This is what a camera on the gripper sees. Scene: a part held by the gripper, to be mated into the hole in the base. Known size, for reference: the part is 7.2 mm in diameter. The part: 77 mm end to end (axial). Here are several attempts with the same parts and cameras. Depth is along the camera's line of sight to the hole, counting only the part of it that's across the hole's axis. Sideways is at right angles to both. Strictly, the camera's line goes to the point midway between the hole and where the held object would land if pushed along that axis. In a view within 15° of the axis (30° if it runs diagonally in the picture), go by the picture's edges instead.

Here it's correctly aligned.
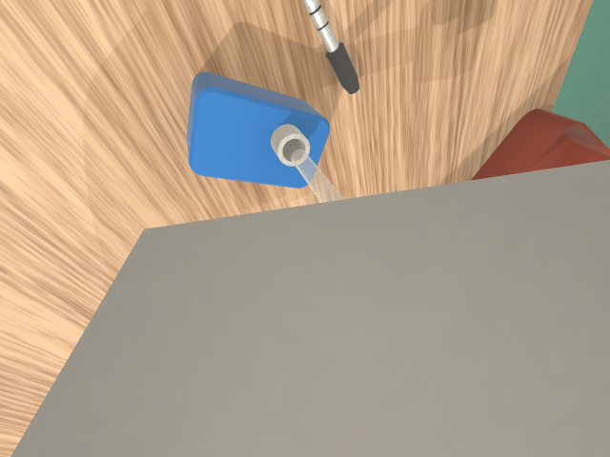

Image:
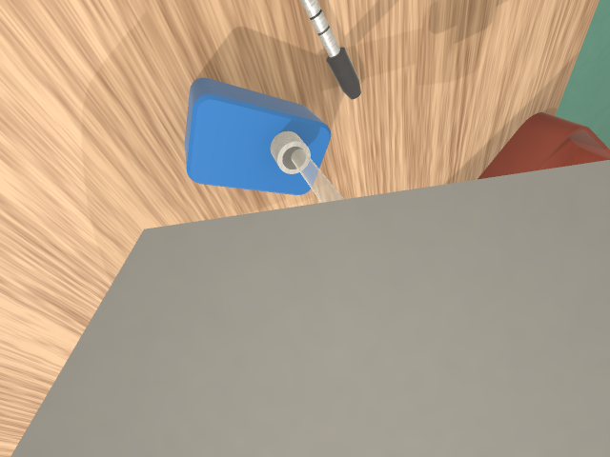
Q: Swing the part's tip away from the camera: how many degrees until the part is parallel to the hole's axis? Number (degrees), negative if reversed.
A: 0
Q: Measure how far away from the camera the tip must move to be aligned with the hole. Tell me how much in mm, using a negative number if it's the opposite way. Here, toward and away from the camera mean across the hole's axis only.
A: 0.4
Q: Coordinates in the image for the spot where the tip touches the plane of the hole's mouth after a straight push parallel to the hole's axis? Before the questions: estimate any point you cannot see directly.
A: [297, 154]

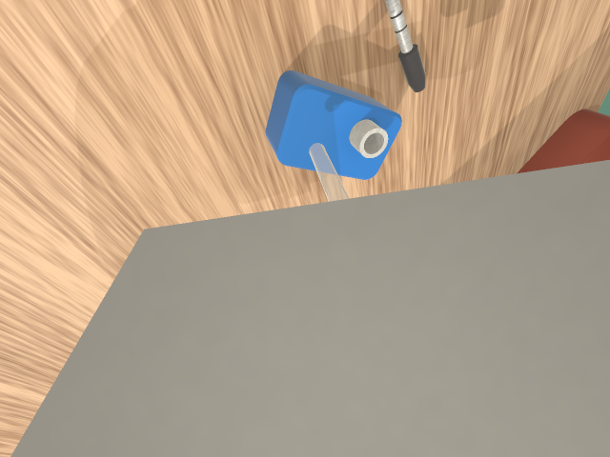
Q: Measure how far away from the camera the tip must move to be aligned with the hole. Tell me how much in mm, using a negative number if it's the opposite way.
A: 27.3
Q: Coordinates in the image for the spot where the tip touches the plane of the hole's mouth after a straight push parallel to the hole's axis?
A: [311, 143]

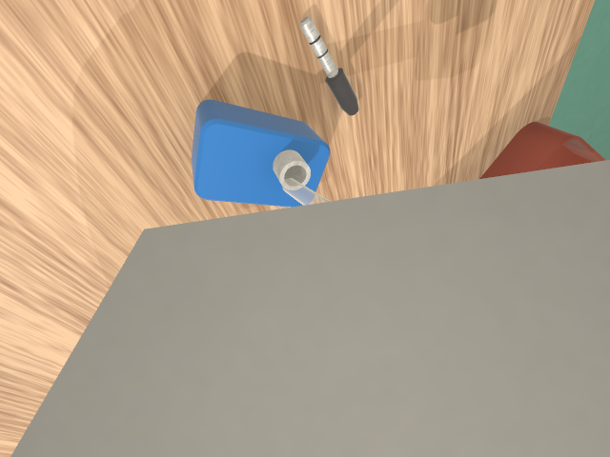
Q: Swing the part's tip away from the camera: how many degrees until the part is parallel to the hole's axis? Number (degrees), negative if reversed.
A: -9
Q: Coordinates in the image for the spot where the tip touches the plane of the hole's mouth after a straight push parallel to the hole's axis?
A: [286, 180]

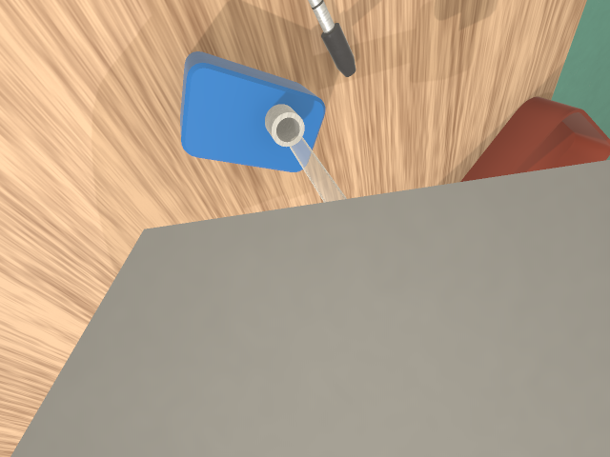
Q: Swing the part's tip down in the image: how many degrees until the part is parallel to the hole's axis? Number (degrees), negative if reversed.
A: 6
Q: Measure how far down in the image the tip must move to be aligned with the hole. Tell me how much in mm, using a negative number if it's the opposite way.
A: -1.9
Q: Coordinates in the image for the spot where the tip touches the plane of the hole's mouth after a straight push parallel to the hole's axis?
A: [289, 134]

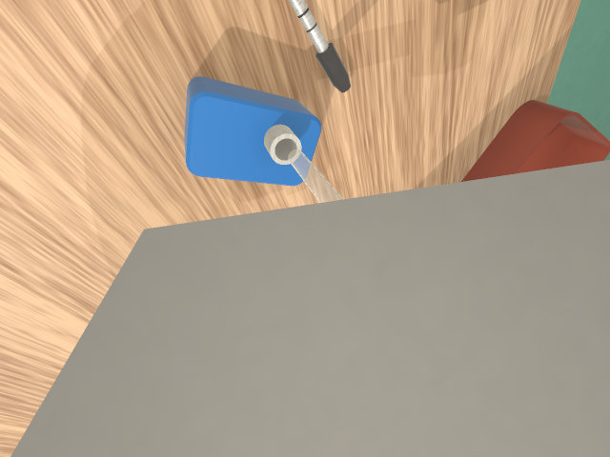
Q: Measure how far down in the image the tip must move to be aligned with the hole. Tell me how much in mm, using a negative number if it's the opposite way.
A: 2.2
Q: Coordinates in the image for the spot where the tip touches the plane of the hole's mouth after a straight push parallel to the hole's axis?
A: [287, 145]

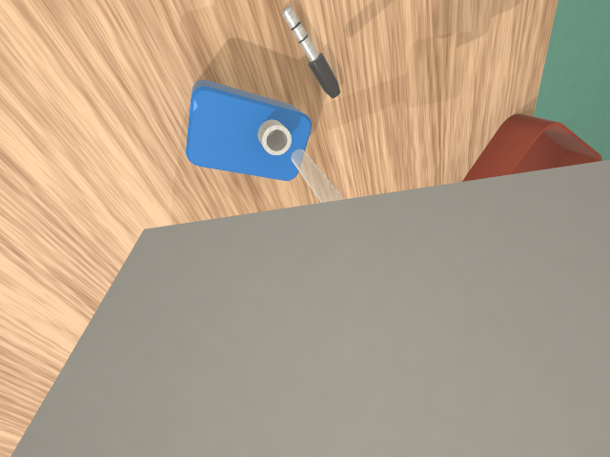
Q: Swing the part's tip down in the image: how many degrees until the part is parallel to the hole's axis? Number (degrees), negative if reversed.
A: 6
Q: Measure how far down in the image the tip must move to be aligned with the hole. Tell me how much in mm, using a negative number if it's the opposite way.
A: 0.6
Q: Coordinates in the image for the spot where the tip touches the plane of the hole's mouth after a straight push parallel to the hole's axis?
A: [283, 138]

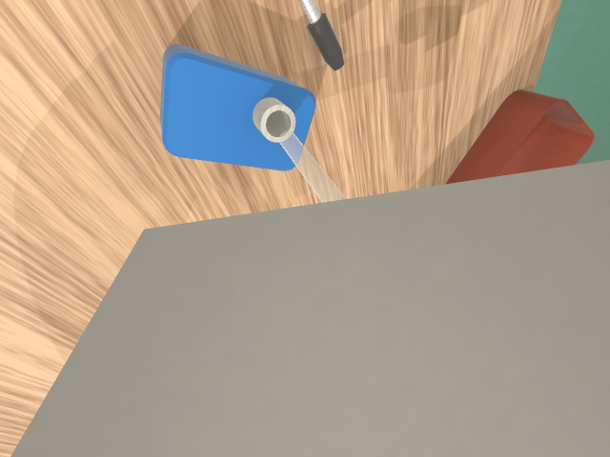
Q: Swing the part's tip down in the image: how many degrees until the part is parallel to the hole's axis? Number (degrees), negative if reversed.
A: 11
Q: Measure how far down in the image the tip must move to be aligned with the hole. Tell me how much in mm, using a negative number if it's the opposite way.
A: -3.7
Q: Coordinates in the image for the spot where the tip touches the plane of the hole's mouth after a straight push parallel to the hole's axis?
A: [280, 132]
